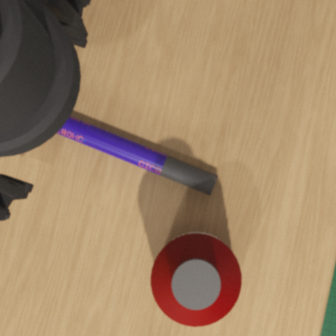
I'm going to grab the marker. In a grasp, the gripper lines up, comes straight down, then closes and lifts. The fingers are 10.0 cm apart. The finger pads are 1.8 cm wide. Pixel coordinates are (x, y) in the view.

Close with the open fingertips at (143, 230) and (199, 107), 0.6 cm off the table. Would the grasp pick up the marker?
Yes
